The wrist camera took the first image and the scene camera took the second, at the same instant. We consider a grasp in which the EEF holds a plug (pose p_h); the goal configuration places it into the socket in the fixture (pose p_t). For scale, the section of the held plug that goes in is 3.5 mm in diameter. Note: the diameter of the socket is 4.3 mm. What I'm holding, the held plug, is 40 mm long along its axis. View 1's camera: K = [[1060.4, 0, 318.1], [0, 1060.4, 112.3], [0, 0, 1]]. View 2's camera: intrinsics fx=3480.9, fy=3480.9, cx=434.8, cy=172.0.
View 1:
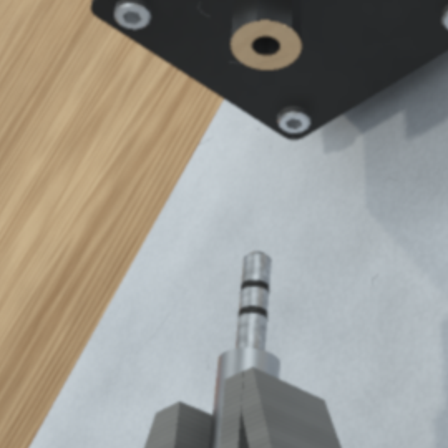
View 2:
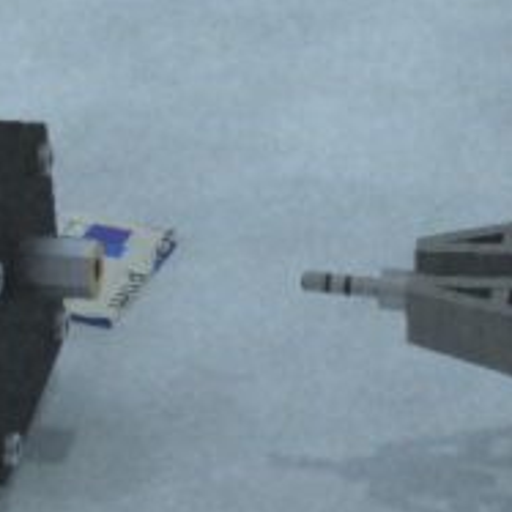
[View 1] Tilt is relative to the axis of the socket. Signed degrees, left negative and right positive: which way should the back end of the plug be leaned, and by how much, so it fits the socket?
+2.0°
